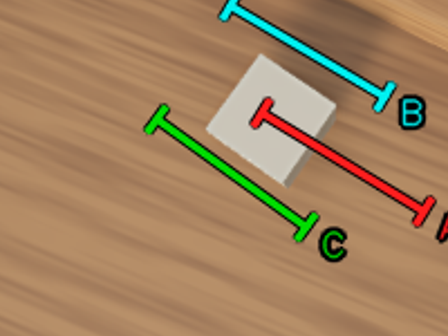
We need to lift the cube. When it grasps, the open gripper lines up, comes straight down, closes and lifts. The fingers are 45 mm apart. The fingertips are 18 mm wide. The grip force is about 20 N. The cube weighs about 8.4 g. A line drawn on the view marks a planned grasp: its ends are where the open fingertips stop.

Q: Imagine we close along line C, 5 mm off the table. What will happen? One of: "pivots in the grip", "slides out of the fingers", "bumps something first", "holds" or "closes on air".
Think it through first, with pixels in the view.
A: Open fingertips: (156, 119) and (306, 227)
Way in: clear.
The fingers overlap it by 16 mm from their tips.
Width at the pads: 20 mm
Once gripped, the pads press on it head-on.
Weight: about 8.4 g
Center of mass: (274, 123), 10 mm horizontally from the middle of where it's gripped
The pads can hold that.
Answer: holds
